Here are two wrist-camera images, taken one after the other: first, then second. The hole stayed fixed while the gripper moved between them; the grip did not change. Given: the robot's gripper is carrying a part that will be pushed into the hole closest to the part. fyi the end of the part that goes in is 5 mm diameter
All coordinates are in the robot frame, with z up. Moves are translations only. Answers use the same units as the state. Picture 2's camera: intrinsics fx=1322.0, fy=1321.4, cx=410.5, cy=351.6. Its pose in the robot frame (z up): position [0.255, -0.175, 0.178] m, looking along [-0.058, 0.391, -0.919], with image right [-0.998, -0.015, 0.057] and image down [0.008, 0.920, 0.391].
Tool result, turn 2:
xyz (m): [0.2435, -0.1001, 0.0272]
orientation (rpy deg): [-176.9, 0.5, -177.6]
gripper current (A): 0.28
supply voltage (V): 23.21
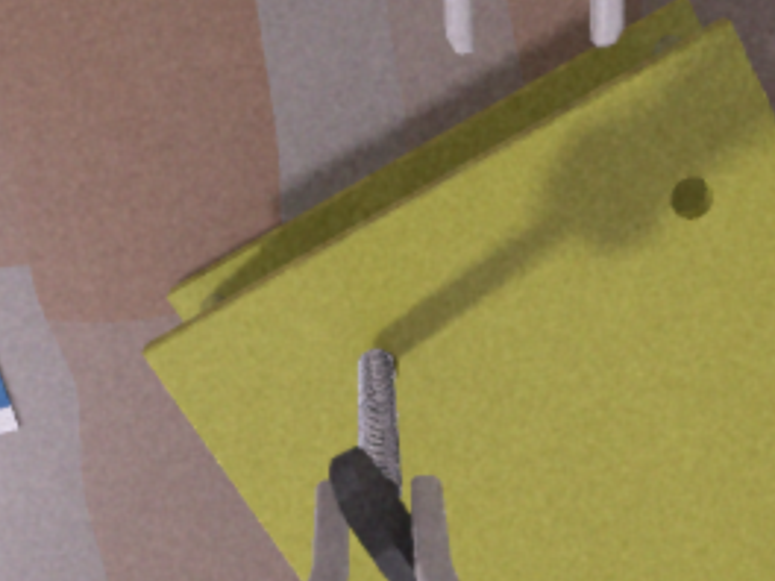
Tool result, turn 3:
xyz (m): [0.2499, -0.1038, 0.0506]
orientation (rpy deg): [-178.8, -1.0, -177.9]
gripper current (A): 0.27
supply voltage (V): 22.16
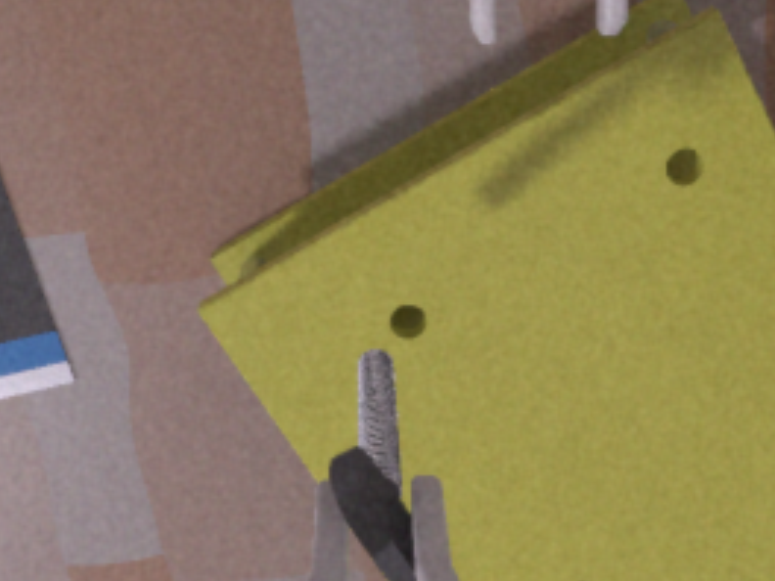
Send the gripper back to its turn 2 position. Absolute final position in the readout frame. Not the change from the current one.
[0.2435, -0.1001, 0.0272]
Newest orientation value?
[-178.8, -1.0, -177.9]
